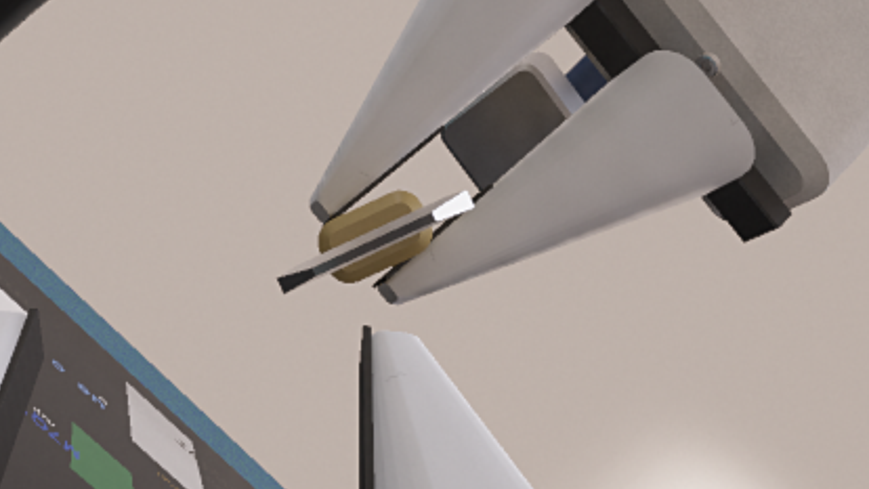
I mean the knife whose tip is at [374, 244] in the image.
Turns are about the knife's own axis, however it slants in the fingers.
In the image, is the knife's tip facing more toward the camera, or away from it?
toward

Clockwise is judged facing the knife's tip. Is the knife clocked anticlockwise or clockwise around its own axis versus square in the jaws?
clockwise
